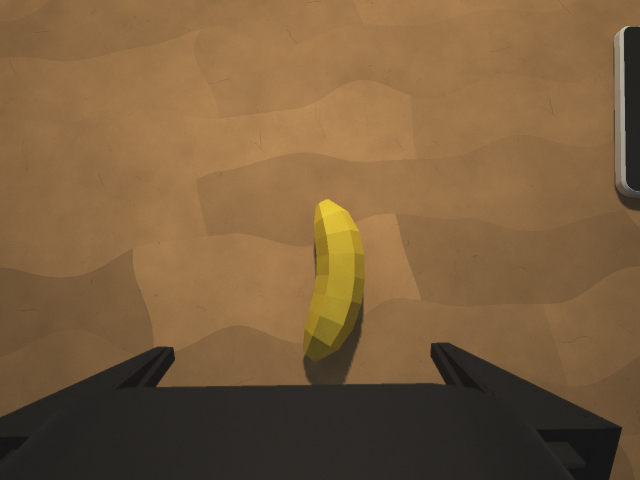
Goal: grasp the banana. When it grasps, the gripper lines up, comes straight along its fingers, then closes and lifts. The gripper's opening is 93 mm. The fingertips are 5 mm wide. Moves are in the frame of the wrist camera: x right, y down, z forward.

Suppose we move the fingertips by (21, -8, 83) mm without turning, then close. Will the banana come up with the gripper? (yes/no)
no

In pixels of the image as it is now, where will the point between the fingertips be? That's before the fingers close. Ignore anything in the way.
(344, 293)

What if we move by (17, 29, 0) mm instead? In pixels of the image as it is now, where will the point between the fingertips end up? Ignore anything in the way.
(349, 431)

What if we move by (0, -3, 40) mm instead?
(306, 317)

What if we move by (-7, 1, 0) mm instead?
(282, 353)
